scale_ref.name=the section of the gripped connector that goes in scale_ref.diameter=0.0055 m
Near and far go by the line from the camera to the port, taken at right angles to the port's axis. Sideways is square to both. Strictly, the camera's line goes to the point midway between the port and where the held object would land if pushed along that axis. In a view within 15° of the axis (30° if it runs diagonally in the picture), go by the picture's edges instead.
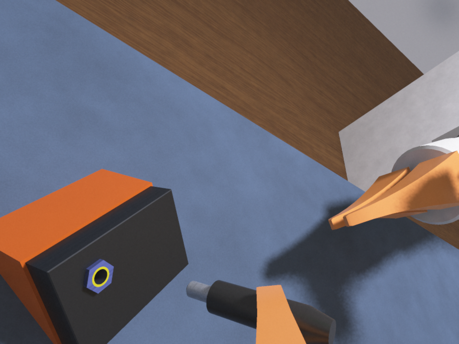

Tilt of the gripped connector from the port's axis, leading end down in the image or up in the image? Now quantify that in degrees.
1° down
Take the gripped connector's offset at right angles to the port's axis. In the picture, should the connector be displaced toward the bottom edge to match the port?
Yes
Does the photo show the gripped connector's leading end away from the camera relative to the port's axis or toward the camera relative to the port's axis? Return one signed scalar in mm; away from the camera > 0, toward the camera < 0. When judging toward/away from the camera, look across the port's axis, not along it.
4
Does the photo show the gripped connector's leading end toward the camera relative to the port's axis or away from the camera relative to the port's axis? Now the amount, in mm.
4 mm away
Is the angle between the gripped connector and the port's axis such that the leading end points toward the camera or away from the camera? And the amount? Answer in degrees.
1° away
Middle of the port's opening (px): (100,276)
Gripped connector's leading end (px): (189,288)
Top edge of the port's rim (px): (104,269)
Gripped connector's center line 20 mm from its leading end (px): (239,304)
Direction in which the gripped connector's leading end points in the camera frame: [-0.84, -0.06, 0.54]
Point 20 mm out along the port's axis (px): (136,290)
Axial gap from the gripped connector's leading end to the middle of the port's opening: 38 mm
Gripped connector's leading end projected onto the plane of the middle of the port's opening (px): (115,262)
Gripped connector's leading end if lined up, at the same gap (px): (175,305)
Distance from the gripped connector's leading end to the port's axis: 8 mm
